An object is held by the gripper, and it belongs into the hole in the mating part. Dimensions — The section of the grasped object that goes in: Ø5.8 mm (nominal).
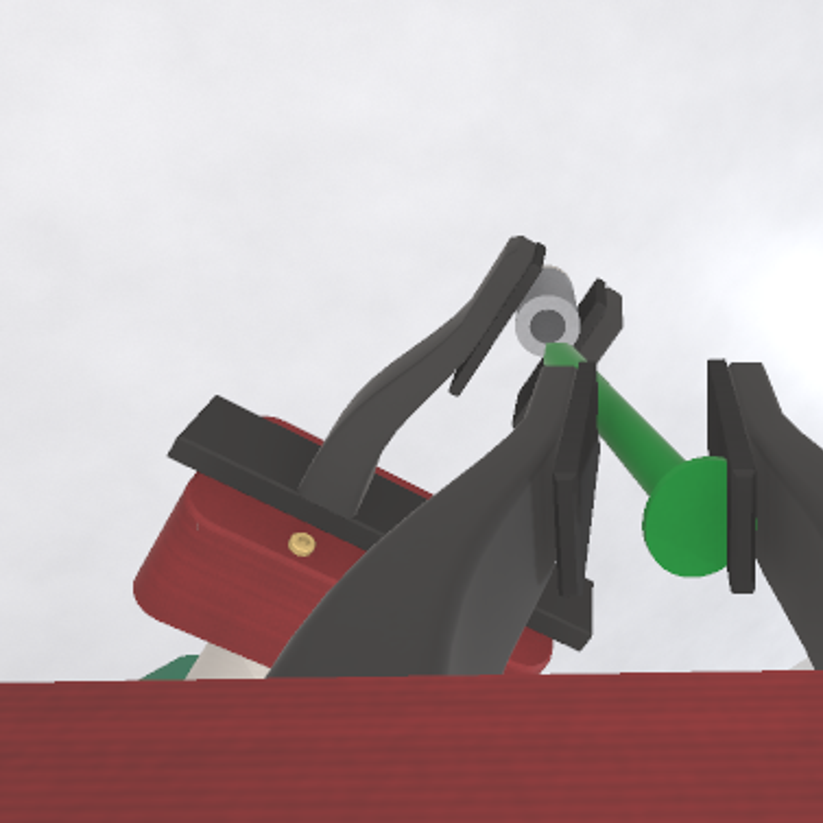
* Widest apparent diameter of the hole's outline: 36 px
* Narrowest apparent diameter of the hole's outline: 34 px
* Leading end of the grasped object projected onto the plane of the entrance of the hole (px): (547, 334)
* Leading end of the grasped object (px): (548, 345)
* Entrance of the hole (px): (547, 326)
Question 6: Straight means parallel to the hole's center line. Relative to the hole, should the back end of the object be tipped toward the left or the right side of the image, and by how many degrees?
Toward the left side, 13 degrees
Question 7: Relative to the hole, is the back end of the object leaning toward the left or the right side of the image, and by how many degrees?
Toward the right side, 13 degrees
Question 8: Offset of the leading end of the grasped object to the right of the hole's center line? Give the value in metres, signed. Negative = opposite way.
0.000
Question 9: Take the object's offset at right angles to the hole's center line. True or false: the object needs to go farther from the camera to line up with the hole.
False
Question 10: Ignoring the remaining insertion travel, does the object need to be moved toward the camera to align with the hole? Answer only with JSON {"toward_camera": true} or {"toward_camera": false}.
{"toward_camera": true}
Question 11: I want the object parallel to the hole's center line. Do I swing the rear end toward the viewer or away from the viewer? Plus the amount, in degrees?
1 deg away
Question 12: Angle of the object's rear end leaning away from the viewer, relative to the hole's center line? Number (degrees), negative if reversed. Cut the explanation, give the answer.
-1
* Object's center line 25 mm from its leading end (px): (587, 389)
